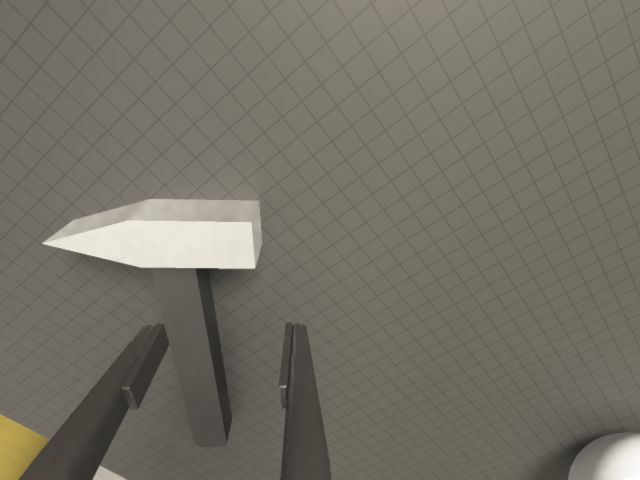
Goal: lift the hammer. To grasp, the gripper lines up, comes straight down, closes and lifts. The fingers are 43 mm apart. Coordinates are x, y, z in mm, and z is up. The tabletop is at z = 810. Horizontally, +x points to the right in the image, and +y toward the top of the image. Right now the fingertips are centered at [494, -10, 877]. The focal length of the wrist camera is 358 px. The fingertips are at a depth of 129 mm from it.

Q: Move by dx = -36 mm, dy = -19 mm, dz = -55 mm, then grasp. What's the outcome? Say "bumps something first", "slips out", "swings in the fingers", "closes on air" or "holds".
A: holds

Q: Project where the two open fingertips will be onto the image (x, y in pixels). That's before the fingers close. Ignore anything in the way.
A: [143, 285] and [226, 285]

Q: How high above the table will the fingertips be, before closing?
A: 12 mm

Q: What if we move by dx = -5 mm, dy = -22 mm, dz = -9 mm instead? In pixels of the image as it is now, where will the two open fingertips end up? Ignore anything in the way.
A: [175, 358] and [279, 357]

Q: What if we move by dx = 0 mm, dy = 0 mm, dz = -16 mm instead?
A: [182, 304] and [289, 303]

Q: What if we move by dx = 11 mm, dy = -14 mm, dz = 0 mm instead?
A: [203, 360] and [316, 359]

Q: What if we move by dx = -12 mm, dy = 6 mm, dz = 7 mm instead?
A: [120, 335] and [248, 334]
